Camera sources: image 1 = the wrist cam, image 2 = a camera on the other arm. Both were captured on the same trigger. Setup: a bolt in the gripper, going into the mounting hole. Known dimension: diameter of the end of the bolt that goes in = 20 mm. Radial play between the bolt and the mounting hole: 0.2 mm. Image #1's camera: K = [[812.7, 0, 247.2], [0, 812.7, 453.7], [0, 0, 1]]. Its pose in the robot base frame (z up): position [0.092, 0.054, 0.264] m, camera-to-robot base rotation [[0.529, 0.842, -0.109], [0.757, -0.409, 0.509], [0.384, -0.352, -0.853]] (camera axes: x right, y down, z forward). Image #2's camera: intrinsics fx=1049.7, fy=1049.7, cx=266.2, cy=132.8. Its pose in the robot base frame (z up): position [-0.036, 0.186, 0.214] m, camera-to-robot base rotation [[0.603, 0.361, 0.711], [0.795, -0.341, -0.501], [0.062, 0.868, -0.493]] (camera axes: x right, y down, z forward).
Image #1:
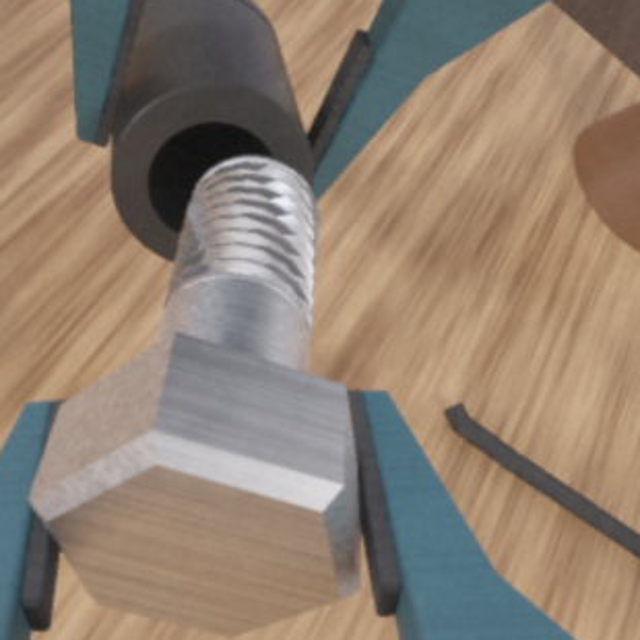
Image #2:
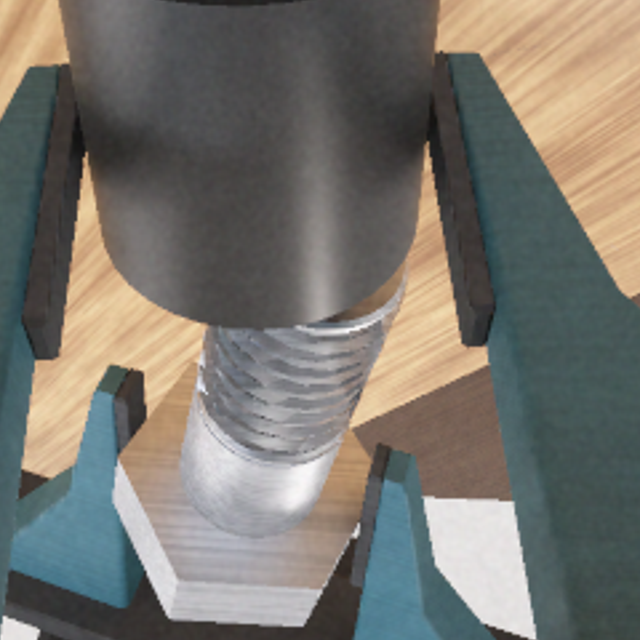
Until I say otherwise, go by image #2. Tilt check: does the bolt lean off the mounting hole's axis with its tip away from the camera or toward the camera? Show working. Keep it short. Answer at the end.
Tip at (318, 247)
50 mm back along its center line: (249, 474)
If it were straight, that would be at (315, 503)
The difference has a component of 25.3 px away from the camera
At about 6.75 px/mm, that's 25.3 / 6.75 = 3.7 mm
Its rear end leans asin(3.7 / 50) = 4° that way, so its tip points toward the camera
Answer: Toward

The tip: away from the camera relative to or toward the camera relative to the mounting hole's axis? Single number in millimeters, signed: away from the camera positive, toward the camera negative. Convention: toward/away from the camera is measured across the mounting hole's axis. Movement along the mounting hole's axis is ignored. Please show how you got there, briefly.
Image #2: tip at (318, 247), mounting hole at (259, 206)
Image #1: tip at (254, 212), mounting hole at (213, 185)
Let g be the gap along the axis, d the offset away from image #2's camera, and s the offset to the right in image #2
s ≈ 6.0 mm
In image #2 it looks 4.5 mm out along the axis: 0.71 g - 0.71 d + 0.03 s = 4.5
In image #1 it looks 4.6 mm out along the axis: 0.51 g + 0.79 d + 0.34 s = 4.6
Solving: g = 5.7 mm, d = -0.4 mm
Answer: -0.4

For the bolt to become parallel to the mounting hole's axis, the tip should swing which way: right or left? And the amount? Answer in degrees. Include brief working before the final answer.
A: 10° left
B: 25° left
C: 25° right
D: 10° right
Tip at (318, 247)
50 mm back along its center line: (249, 474)
If it were straight, that would be at (315, 503)
The difference has a component of 66.1 px left
At about 7.41 px/mm, that's 66.1 / 7.41 = 8.9 mm
Its rear end leans asin(8.9 / 50) = 10° that way, so its tip points right
Answer: A

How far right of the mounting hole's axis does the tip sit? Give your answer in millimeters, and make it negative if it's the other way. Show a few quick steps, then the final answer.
Tip at (318, 247), mounting hole at (259, 206)
Gap along the axis ≈ 5.7 mm
Pushed straight in, it lands at (319, 208)
Its miss has a component of 60.4 px right
Scale that way ≈ 10.08 px/mm
Offset = 60.4 / 10.08 = 6.0 mm
Answer: 6.0
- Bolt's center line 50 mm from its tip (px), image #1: (214, 466)
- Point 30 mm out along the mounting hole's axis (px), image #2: (266, 386)
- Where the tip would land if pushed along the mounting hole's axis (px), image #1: (250, 192)
